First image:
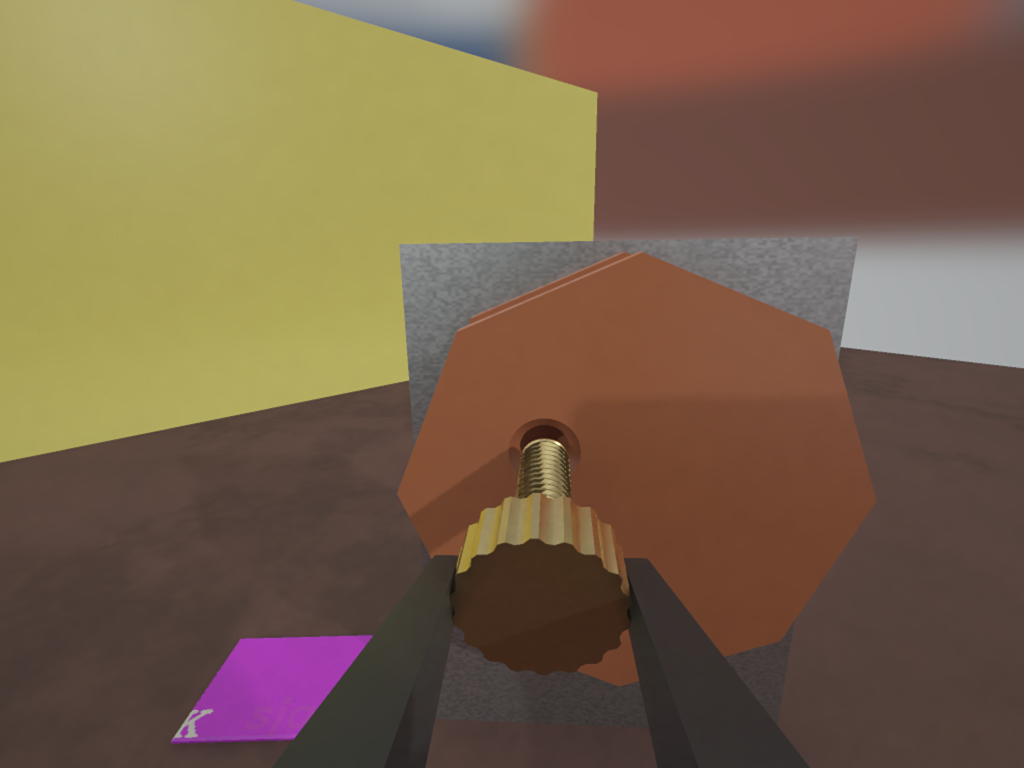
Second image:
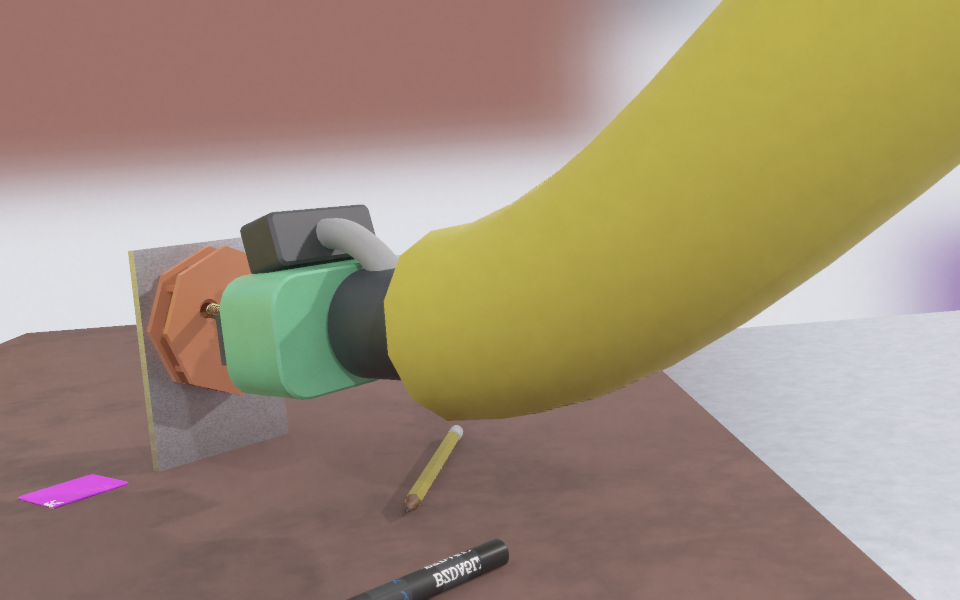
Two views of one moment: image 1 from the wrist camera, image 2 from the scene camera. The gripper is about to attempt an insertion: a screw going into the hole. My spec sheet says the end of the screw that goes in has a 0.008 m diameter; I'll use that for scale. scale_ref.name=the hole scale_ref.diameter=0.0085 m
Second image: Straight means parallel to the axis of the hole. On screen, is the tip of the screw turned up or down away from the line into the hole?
up
